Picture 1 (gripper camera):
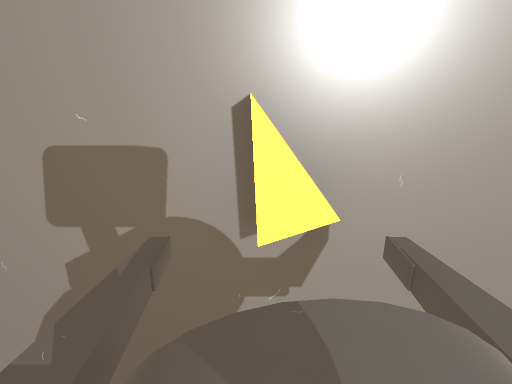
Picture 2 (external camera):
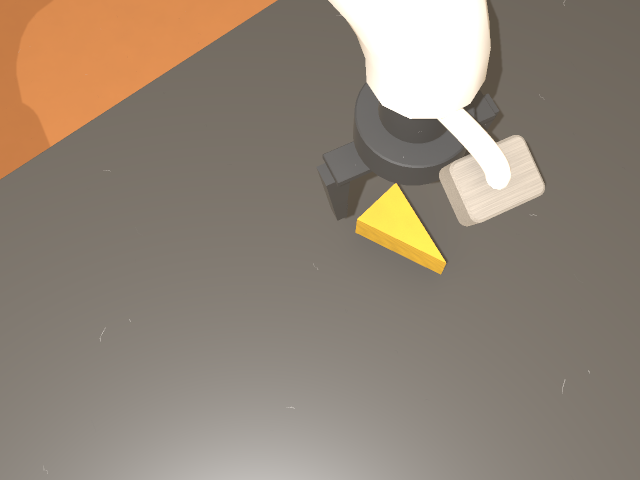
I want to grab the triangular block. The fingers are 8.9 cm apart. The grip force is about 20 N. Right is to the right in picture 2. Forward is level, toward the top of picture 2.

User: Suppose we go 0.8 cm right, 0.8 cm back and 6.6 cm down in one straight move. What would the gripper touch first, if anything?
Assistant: The table
